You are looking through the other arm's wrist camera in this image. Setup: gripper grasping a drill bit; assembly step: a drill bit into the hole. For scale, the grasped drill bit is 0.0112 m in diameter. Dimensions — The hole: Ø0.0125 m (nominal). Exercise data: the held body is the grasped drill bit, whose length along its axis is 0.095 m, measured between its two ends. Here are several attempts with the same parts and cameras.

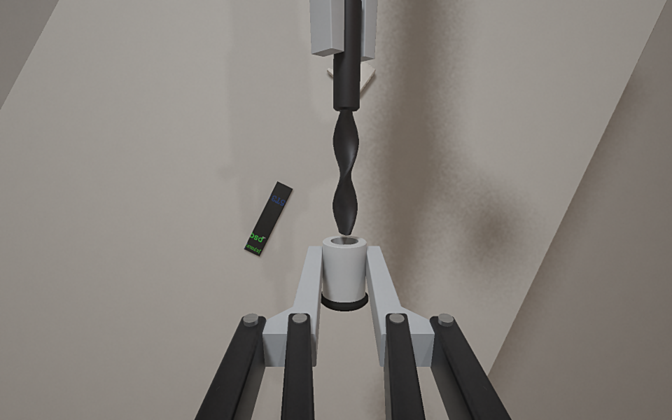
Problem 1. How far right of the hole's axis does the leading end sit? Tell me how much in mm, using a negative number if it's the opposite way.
0
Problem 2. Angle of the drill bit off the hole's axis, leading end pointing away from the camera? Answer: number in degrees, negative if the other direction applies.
0
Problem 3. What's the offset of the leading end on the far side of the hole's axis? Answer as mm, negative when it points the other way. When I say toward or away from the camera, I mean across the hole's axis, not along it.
0
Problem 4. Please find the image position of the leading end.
(344, 232)

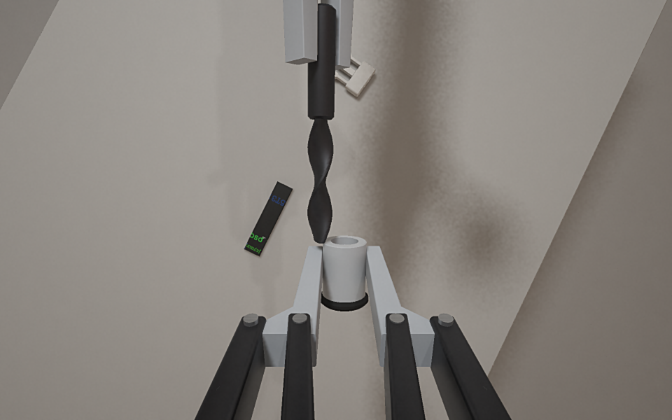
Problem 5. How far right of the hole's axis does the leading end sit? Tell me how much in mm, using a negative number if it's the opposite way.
-11
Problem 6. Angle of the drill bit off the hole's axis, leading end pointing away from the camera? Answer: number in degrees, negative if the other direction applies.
1
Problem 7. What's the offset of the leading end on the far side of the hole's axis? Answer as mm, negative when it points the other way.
0
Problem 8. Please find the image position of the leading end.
(319, 240)

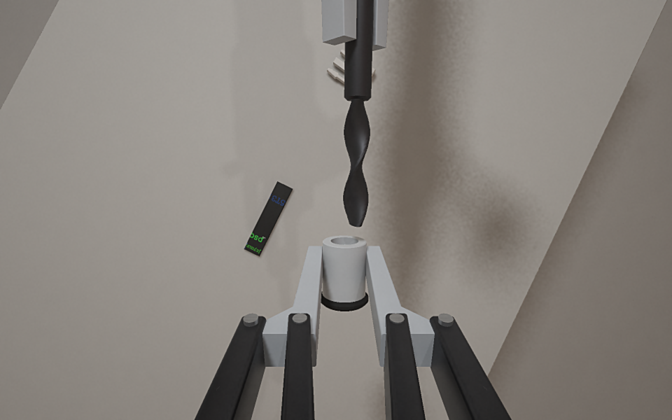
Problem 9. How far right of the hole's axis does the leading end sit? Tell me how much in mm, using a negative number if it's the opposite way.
5
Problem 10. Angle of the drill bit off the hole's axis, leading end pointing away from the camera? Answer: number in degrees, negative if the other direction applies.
0
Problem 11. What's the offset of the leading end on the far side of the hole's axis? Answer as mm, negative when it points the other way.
-1
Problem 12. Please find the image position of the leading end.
(355, 224)

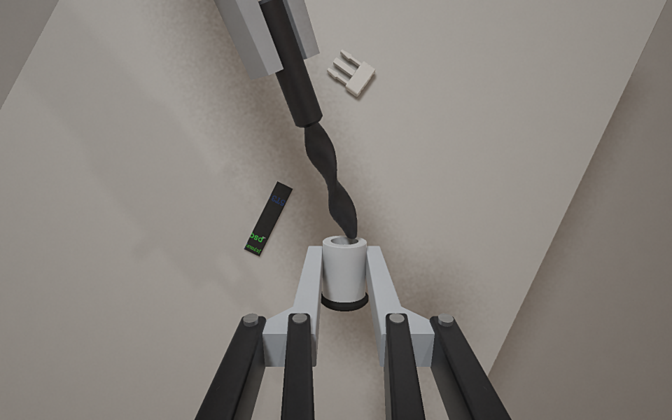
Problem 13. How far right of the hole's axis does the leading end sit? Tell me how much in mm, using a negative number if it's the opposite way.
3
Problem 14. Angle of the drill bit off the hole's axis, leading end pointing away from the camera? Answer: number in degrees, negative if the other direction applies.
18
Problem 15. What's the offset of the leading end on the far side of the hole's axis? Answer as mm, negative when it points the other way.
2
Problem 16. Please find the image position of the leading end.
(350, 233)
